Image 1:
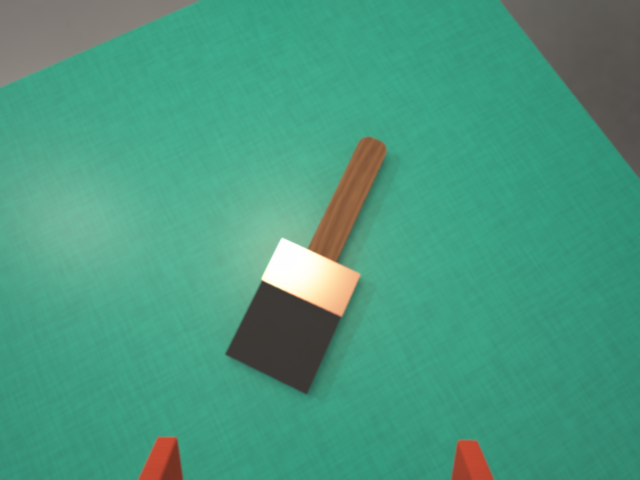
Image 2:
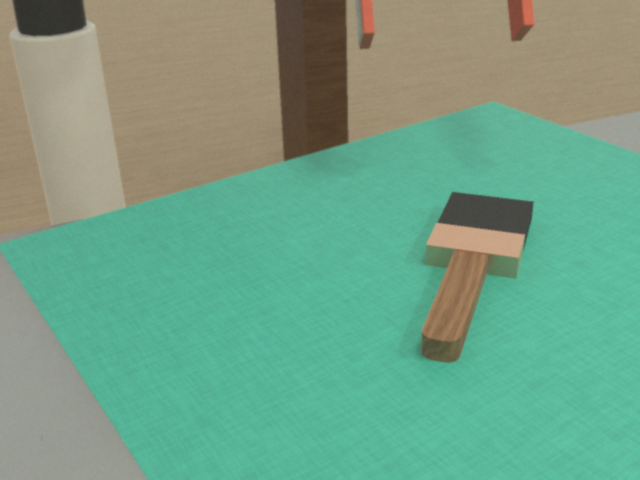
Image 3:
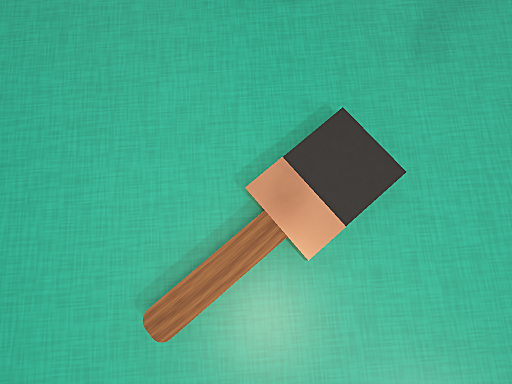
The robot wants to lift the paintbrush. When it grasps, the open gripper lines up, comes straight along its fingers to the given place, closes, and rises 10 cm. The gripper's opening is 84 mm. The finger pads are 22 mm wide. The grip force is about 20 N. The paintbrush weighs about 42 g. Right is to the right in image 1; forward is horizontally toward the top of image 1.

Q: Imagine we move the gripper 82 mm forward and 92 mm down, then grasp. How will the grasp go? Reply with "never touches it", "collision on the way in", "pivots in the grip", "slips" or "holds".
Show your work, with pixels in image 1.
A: Open fingertips: (243, 264) and (391, 265)
Their height above the table: 12 mm
Way in: clear.
The fingers overlap it by 9 mm from their tips.
Width at the pads: 56 mm
Once gripped, the pads press on it about 15° from head-on.
Weight: about 42 g
Center of mass: (314, 271)
The pads can hold that.
Answer: holds
